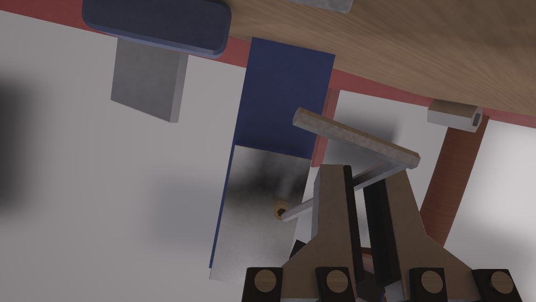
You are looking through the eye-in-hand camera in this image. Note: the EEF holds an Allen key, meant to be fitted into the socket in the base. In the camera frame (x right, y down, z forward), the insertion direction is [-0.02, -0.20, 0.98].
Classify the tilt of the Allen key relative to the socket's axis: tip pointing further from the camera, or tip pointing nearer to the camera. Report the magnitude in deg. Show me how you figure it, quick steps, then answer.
Tip at (285, 217)
50 mm back along its center line: (346, 187)
If it were straight, that would be at (296, 286)
The difference has a component of 75.4 px nearer to the camera
At about 3.34 px/mm, that's 75.4 / 3.34 = 22.6 mm
Its tail end leans asin(22.6 / 50) = 27° that way, so its tip points further from the camera
=> 27° further

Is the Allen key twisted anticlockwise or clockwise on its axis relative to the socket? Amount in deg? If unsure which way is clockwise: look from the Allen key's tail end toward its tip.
Can't tell exactly from this view: somewhere between 28° clockwise and 0°. A closer look or another angle would help.

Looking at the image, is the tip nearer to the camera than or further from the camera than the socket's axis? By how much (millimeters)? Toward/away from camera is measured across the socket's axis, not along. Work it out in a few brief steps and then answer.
Tip at (285, 217), socket at (281, 212)
Gap along the axis ≈ 7.0 mm
Pushed straight in, it lands at (284, 210)
Its miss has a component of 1.4 px nearer to the camera
Scale that way ≈ 2.2 px/mm
Offset = 1.4 / 2.2 = 0.6 mm
=> 0.6 mm nearer

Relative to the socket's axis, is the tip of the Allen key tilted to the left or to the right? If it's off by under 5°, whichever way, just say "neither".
left
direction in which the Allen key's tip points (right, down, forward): [-0.31, 0.33, 0.89]
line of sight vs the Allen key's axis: 23°
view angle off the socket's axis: 21°
